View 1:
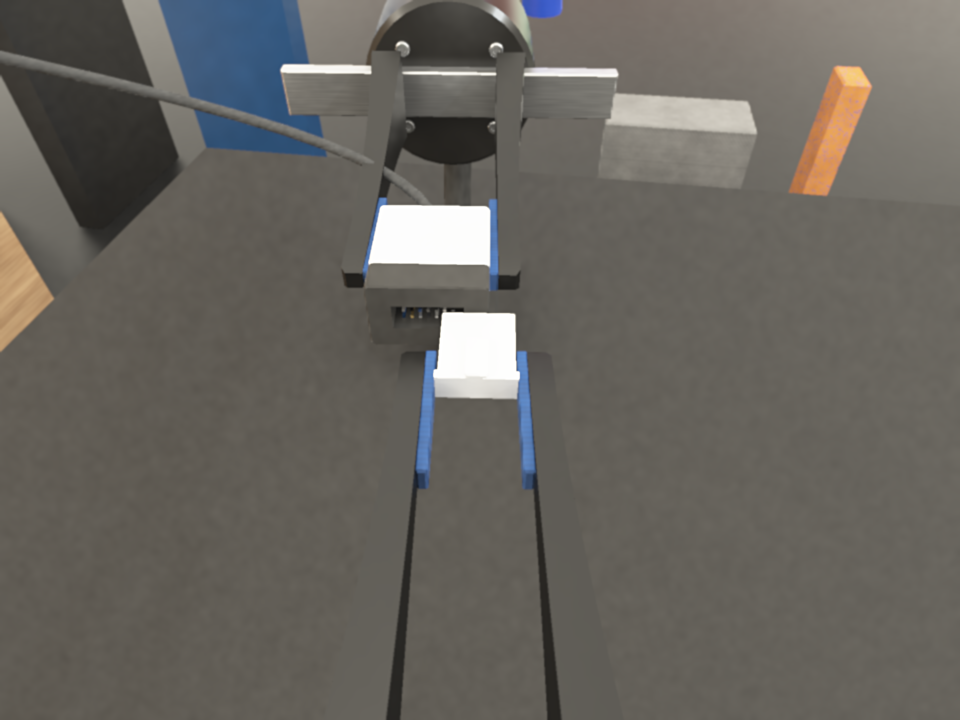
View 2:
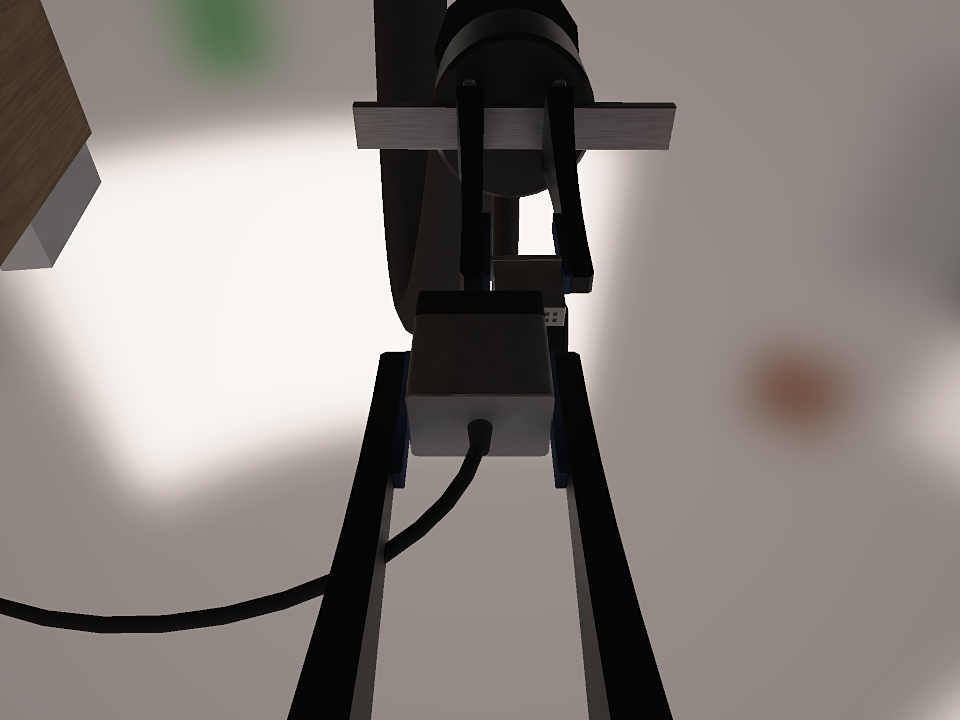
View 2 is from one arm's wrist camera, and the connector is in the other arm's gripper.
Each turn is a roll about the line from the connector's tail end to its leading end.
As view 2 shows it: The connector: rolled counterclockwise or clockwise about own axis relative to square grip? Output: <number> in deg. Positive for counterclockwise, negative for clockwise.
0

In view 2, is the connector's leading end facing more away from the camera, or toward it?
toward
